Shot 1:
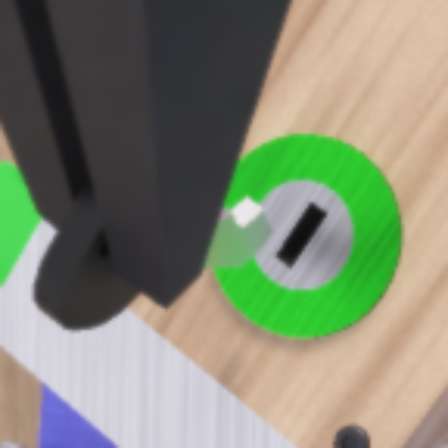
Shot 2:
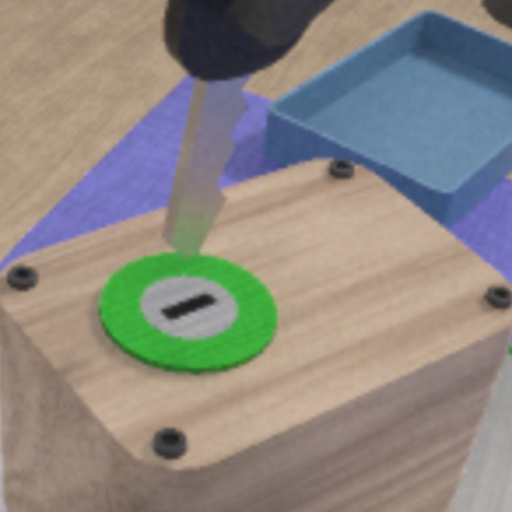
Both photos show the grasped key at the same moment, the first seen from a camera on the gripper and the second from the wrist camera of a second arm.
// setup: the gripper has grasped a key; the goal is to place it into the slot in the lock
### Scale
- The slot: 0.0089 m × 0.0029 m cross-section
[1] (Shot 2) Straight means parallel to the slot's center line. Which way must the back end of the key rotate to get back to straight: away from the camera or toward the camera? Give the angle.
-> Away from the camera, 4°
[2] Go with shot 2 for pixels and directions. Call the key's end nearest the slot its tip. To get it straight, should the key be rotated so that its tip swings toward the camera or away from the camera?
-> Toward the camera
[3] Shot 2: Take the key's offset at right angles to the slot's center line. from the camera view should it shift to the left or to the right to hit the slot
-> to the right
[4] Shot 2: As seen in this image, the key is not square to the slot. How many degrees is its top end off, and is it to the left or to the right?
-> 5 degrees, to the right
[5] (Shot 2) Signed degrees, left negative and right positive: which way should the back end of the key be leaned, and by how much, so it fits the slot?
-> -5°
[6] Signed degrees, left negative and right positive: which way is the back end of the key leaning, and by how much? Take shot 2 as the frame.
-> +5°
